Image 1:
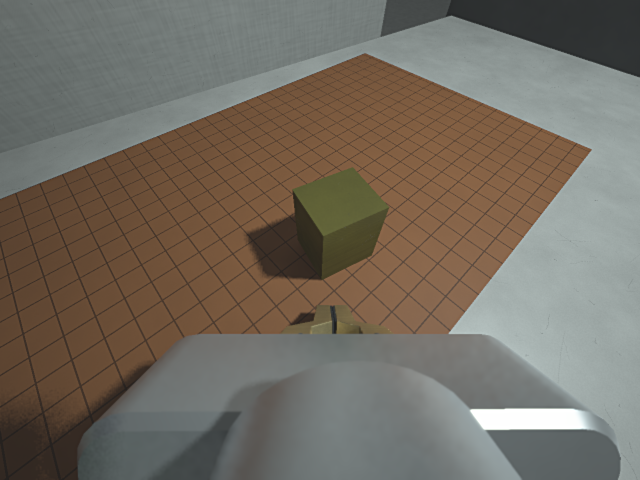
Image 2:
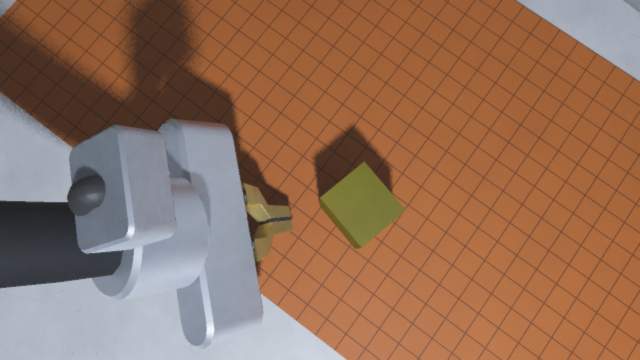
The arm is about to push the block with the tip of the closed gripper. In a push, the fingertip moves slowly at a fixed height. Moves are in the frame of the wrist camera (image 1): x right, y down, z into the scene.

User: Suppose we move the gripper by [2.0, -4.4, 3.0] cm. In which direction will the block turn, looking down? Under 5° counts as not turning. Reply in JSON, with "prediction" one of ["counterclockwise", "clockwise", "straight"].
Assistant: {"prediction": "counterclockwise"}

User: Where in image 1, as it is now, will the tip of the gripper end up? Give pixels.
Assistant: [356, 246]
